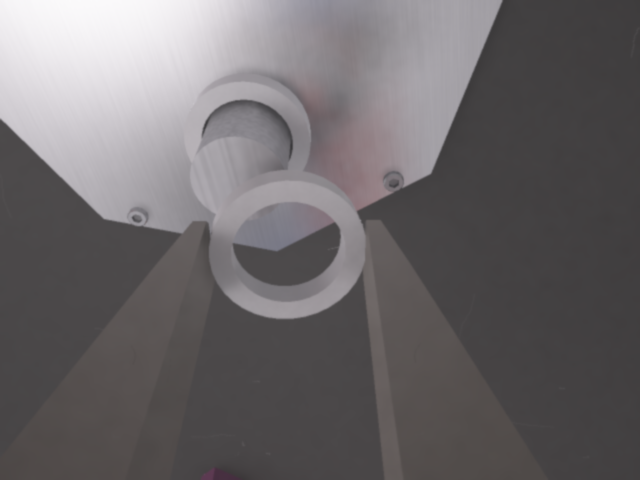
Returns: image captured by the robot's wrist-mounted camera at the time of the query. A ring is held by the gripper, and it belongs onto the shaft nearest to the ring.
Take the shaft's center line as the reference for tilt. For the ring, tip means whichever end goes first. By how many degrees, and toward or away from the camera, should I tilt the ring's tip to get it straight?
9 degrees, toward the camera.
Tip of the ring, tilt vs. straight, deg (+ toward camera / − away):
-9°
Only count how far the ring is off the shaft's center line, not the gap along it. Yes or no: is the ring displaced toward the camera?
No
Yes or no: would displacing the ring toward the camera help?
Yes
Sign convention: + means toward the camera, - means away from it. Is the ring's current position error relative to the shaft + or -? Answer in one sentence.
The error is -.
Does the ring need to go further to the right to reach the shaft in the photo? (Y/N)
N
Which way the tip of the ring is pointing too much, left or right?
It points too much to the left.
